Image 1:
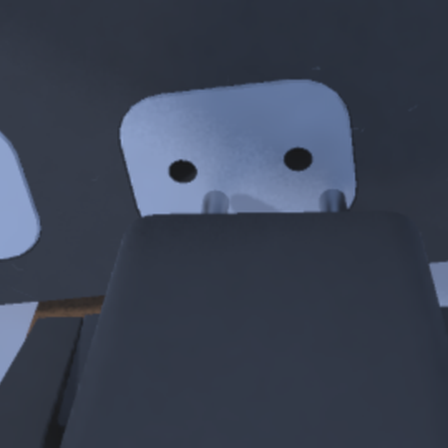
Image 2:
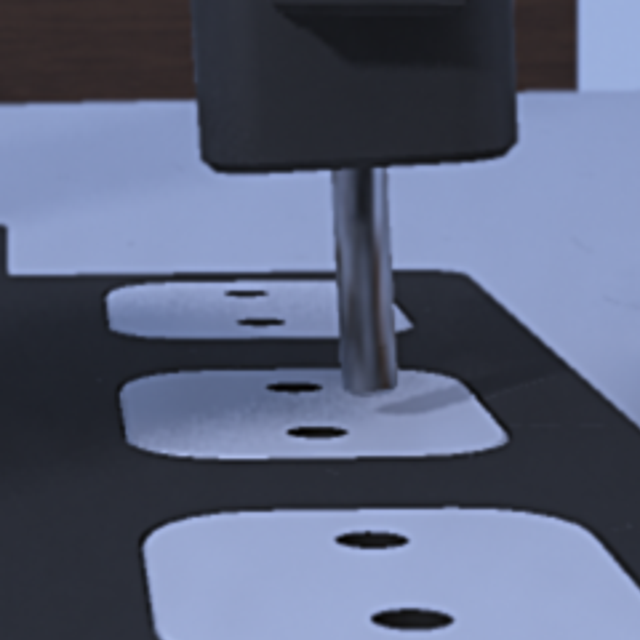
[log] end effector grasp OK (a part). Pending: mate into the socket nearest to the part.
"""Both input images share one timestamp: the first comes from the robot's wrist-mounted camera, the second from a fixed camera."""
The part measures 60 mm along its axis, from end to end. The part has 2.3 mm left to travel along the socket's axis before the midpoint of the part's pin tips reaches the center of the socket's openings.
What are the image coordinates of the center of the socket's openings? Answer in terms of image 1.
(240, 165)

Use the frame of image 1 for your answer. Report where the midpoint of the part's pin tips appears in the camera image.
(274, 198)

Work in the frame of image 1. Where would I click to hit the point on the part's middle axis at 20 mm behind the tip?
(272, 284)

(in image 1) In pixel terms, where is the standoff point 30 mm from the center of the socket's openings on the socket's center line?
(232, 305)

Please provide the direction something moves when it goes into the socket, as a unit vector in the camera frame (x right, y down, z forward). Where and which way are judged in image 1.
[0.00, -0.46, 0.89]

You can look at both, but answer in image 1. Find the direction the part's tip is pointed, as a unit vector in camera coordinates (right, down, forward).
[0.01, -0.41, 0.91]

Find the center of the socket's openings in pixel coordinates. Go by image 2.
(305, 408)

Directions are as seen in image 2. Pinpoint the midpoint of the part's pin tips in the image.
(368, 369)

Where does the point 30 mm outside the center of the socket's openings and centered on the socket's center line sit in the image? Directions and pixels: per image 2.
(304, 37)

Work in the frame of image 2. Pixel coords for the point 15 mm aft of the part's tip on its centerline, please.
(358, 189)

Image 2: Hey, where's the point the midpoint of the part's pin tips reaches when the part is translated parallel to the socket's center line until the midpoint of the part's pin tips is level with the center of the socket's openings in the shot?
(367, 396)

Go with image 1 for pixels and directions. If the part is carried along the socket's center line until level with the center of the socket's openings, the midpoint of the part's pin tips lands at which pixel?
(274, 190)

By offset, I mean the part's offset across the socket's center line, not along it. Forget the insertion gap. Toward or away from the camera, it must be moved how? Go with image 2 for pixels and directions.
Toward the camera

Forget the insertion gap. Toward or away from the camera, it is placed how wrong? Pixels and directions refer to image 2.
Too far away from the camera

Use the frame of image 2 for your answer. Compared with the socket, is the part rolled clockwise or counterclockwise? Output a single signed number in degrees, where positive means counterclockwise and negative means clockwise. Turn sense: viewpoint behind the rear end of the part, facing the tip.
-5.9

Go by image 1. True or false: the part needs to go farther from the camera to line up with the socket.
False

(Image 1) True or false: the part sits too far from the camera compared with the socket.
True
